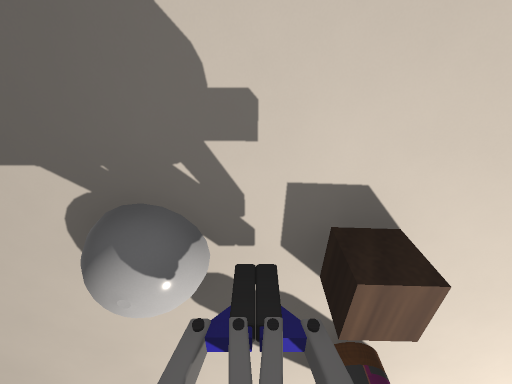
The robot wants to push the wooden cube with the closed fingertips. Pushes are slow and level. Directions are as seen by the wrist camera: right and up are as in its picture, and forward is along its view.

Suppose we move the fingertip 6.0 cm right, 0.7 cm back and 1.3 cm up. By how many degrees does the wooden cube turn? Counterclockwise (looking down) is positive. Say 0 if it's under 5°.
-56

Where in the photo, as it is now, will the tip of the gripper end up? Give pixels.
(382, 250)

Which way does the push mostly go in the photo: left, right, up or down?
right
